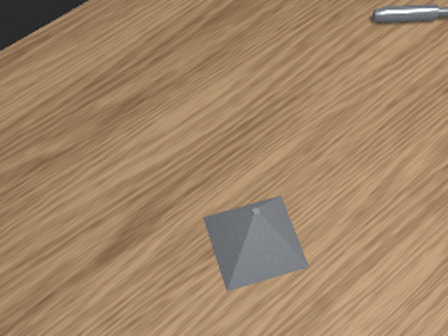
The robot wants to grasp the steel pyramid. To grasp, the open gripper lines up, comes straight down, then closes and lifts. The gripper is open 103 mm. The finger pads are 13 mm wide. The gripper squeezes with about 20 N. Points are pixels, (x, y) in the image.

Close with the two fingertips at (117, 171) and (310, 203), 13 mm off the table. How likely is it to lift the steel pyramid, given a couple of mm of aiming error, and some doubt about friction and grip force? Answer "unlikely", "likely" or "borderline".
unlikely
